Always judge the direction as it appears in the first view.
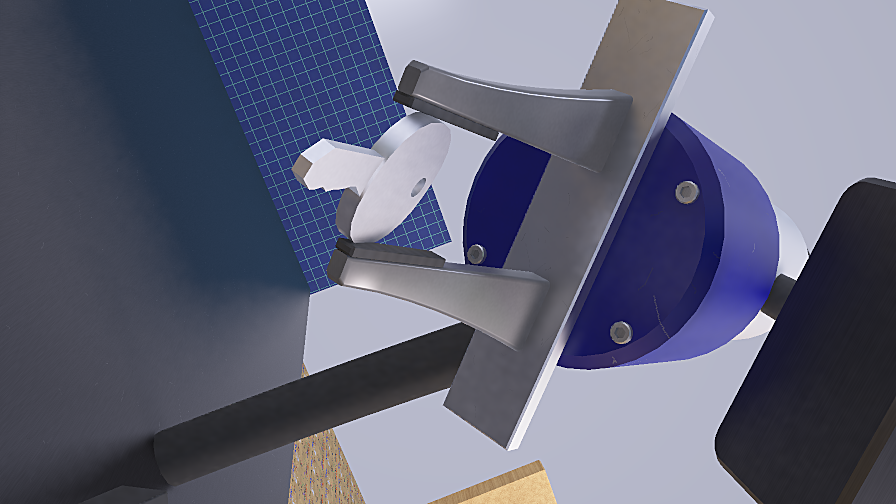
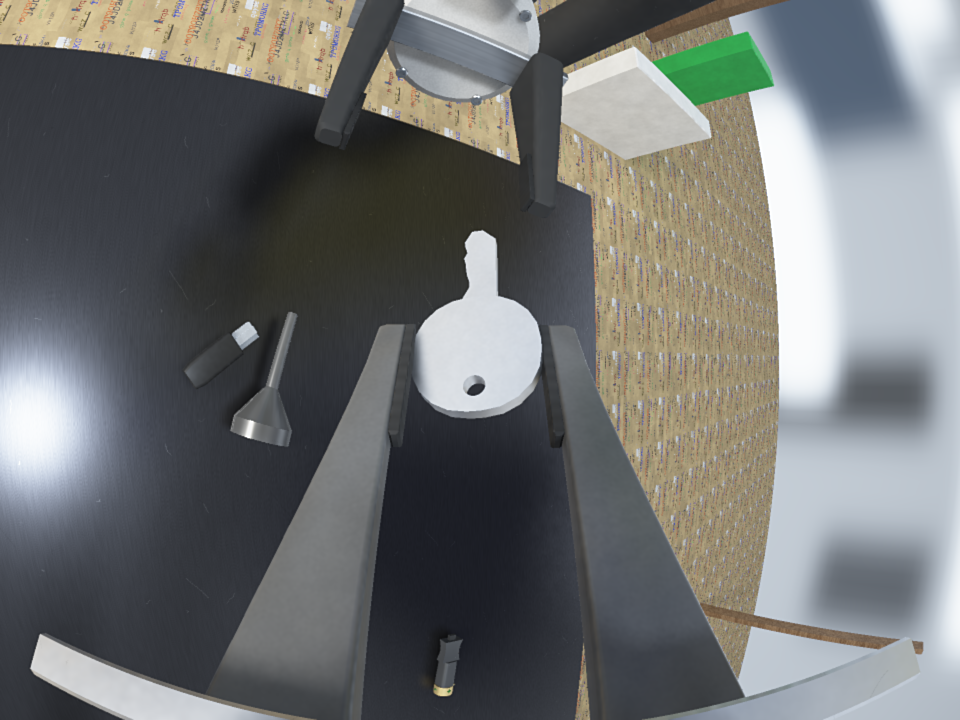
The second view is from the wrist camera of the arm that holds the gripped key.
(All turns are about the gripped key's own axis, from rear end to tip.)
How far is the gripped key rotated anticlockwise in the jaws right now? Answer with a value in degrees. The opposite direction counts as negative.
-12
